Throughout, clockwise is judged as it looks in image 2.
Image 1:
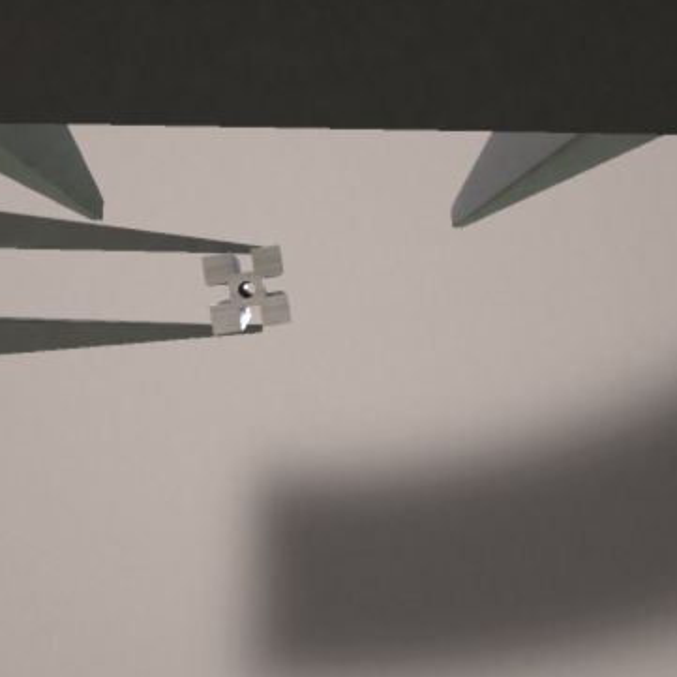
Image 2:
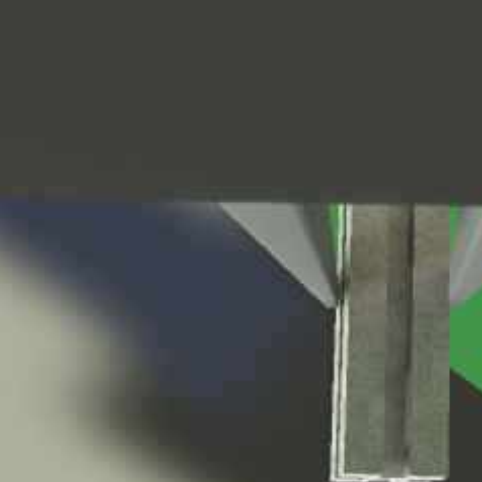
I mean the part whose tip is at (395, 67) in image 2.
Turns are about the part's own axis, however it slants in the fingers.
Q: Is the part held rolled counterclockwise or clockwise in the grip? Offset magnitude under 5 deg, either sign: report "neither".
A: Clockwise
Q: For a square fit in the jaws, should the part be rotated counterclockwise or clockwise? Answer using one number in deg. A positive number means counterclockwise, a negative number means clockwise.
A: +11
